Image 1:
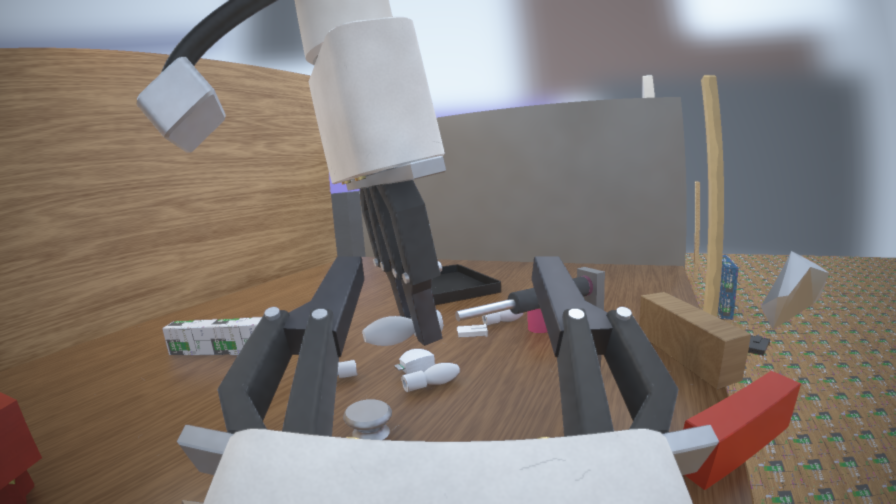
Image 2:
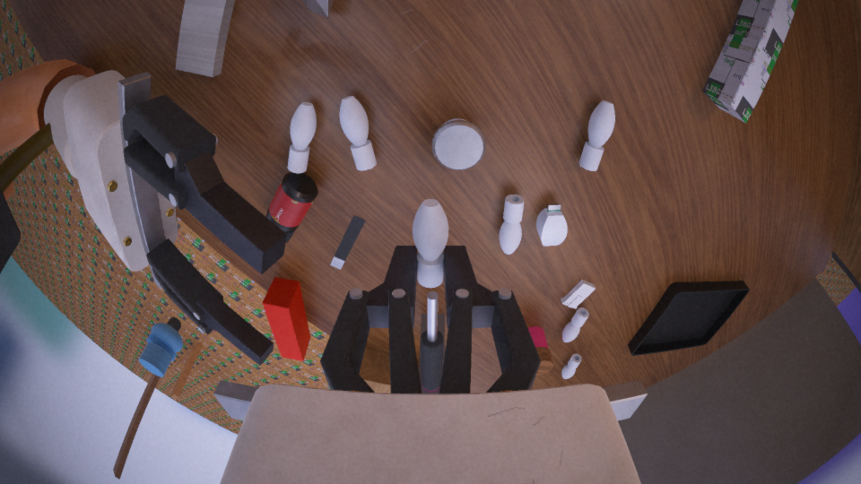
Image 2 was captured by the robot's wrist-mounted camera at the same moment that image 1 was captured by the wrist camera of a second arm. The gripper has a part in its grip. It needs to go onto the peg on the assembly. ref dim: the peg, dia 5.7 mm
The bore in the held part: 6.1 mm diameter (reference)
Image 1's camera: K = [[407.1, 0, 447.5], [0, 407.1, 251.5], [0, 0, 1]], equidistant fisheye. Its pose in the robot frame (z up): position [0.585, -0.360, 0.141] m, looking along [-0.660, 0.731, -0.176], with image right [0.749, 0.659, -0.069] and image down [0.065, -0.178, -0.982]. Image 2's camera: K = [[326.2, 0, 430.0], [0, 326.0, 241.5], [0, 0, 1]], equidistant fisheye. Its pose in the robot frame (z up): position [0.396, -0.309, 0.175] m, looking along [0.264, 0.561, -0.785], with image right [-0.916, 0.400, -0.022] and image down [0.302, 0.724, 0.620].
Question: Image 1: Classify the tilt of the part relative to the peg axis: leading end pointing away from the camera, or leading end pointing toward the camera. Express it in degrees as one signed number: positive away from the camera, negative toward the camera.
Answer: 0
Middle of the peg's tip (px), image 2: (432, 295)
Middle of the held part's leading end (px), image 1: (438, 320)
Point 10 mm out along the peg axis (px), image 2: (432, 281)
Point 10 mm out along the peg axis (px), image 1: (440, 320)
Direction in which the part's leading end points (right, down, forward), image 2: [0.00, 0.78, 0.62]
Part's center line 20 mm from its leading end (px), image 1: (403, 328)
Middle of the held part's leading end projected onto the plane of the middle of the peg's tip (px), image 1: (458, 316)
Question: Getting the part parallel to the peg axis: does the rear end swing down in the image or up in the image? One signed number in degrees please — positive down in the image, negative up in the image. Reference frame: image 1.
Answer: 0
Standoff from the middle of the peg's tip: 11.7 mm
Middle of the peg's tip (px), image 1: (457, 316)
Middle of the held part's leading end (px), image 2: (430, 279)
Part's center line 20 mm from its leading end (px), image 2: (430, 245)
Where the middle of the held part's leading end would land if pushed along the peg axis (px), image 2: (430, 296)
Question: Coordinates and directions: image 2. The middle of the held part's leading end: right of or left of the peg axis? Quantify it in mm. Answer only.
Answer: 1.1 mm left
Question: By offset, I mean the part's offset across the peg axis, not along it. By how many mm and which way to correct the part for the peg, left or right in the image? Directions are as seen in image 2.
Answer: 1.1 mm right
